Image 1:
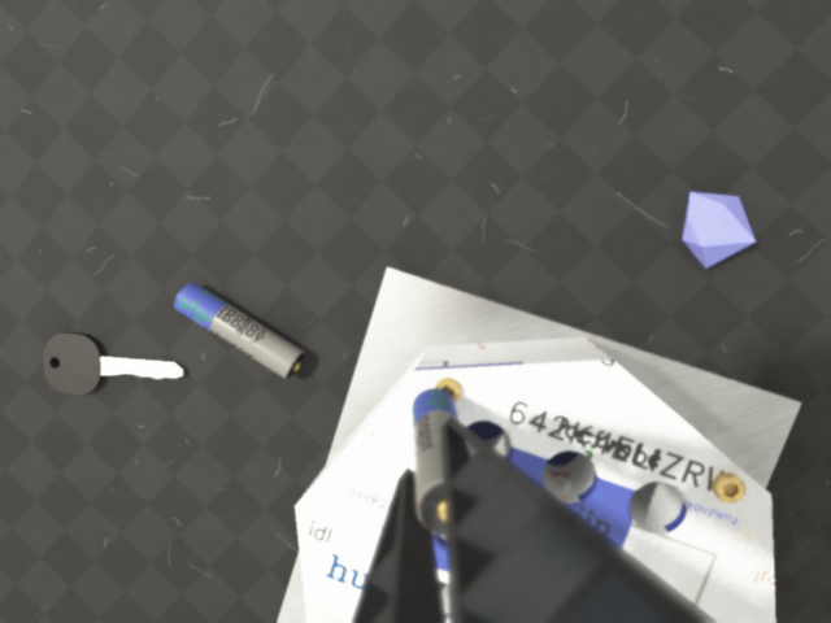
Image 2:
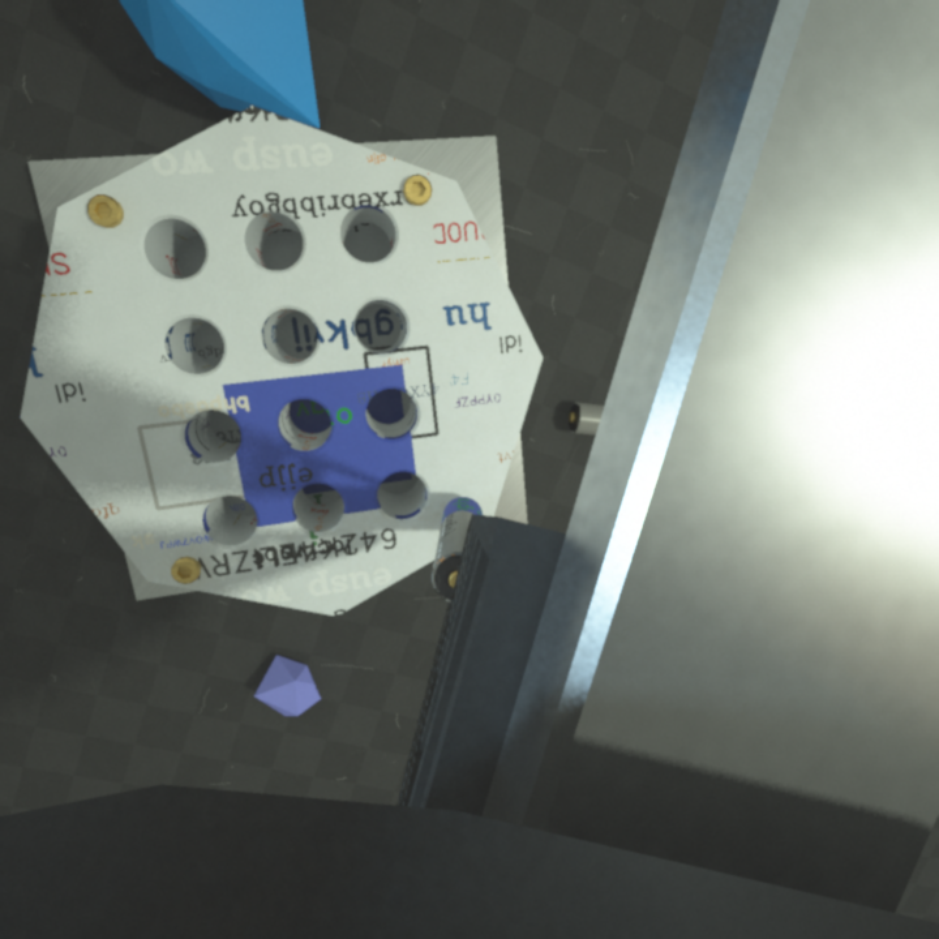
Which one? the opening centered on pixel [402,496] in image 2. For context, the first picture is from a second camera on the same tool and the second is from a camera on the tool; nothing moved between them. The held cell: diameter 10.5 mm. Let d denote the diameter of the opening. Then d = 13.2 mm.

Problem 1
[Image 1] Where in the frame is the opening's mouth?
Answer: (484, 447)
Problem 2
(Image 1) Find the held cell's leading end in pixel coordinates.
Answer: (433, 408)
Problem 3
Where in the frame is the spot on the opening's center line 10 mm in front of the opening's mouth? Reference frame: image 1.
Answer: (483, 462)
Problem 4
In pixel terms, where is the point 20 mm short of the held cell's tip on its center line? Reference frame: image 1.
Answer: (438, 444)
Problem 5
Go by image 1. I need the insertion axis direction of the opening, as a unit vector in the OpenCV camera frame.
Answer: [0.13, -0.09, 0.99]
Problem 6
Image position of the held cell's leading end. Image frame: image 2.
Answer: (463, 515)
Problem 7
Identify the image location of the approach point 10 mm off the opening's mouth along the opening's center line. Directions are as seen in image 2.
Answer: (405, 507)
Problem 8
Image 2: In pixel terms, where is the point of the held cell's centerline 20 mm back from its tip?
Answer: (461, 539)
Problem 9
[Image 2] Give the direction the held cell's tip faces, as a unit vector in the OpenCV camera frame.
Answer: [0.00, -0.17, 0.99]
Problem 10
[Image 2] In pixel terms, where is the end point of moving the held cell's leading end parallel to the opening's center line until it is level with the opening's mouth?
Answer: (460, 511)
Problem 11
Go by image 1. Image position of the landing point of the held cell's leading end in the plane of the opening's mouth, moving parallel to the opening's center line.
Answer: (434, 403)
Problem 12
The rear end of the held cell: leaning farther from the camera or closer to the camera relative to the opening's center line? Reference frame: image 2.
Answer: Closer
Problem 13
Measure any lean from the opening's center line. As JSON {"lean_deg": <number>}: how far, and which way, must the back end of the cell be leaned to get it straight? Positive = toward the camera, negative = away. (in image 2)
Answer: {"lean_deg": -6}
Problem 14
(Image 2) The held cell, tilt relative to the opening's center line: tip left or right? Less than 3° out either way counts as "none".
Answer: Right
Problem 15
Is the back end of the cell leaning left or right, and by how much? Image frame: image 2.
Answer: Left, 9°
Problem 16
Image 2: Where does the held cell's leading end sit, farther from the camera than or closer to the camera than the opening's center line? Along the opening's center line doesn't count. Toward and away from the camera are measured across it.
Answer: Farther
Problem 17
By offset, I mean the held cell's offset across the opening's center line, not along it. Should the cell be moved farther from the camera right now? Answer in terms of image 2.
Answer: No
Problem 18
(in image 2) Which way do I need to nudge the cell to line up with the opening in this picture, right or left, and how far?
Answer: Left, 12.9 mm
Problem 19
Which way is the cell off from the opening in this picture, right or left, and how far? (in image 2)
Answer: Right, 12.9 mm
